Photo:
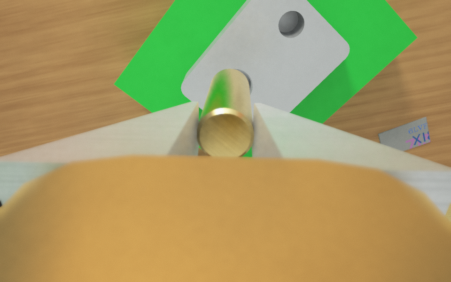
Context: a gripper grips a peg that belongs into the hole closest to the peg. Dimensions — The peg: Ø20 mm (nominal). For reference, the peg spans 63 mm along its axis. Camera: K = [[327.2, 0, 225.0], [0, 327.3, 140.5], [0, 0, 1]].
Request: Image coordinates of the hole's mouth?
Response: (234, 86)

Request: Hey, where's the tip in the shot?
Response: (229, 87)

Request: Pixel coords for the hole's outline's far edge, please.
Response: (234, 102)

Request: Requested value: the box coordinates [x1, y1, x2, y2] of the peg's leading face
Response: [212, 70, 246, 103]

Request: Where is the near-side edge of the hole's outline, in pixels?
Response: (234, 70)

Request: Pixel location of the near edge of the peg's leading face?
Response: (229, 70)

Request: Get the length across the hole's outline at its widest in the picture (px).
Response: 34 px

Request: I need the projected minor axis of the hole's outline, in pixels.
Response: 32 px

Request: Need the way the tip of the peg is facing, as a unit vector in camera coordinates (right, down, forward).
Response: [0.04, -0.42, 0.91]

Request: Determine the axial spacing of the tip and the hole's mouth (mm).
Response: 38.5 mm

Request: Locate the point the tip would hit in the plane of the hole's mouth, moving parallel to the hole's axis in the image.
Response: (229, 67)

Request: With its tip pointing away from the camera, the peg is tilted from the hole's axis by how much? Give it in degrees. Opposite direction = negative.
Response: +3

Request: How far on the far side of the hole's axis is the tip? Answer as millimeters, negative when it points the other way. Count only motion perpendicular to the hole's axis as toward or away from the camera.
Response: -12.3

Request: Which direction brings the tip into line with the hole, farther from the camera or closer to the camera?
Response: Farther

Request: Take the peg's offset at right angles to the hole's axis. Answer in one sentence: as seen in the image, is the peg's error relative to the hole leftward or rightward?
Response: Its error is leftward.

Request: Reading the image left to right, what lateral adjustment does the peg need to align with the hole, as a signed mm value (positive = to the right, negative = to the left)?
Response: +2.7 mm

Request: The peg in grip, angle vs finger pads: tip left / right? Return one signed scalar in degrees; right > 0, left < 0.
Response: +2
